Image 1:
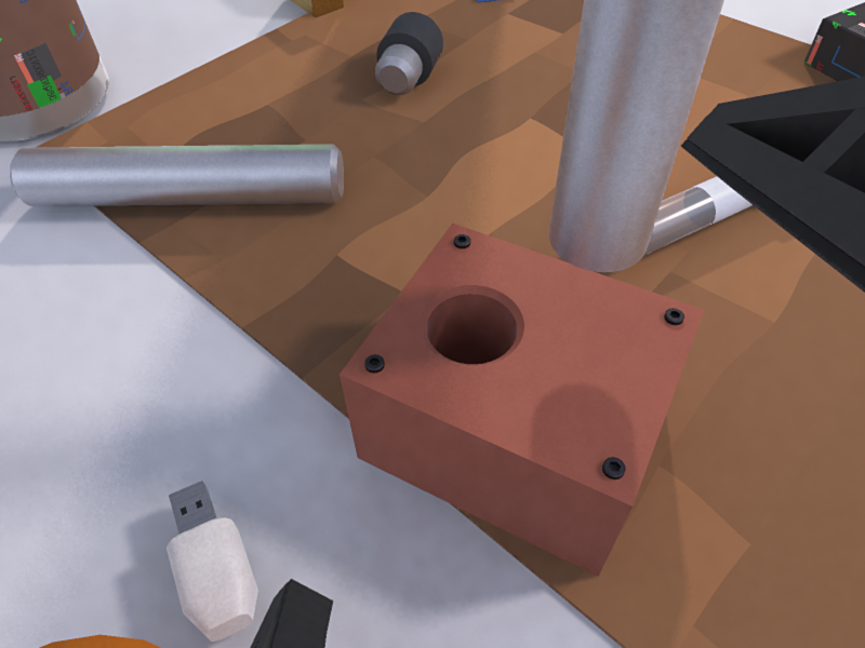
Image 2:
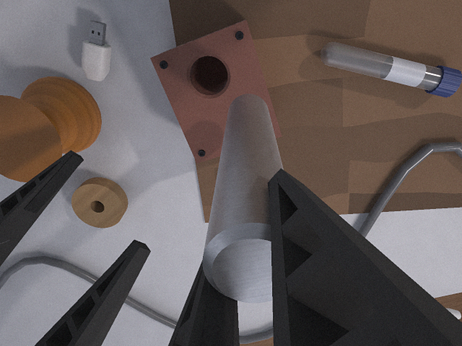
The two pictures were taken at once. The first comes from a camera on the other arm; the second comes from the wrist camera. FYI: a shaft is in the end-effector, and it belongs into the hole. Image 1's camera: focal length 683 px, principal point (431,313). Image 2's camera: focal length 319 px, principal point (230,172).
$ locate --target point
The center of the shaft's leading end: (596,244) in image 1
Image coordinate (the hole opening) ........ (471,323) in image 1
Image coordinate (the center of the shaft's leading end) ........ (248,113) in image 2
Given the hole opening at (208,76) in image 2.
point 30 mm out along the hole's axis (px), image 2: (201,88)
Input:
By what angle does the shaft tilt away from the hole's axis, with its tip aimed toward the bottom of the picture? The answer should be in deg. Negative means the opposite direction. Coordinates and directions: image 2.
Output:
0
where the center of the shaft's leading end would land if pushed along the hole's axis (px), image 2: (247,102)
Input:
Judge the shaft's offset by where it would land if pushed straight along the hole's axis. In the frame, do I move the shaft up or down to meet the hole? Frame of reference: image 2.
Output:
up
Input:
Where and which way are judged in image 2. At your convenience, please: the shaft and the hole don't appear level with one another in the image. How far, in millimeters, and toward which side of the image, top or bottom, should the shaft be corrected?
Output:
Toward the top, 13.8 mm
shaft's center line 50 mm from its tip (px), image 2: (249,152)
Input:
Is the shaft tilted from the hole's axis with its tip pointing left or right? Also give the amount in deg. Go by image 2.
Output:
0°
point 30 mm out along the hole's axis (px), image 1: (475,224)
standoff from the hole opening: 20.5 mm
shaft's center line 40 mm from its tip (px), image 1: (637,64)
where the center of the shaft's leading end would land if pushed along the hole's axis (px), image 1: (581,308)
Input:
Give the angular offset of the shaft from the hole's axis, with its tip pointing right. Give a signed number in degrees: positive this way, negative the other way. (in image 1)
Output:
0
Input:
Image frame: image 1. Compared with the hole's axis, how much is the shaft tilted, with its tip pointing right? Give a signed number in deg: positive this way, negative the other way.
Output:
0
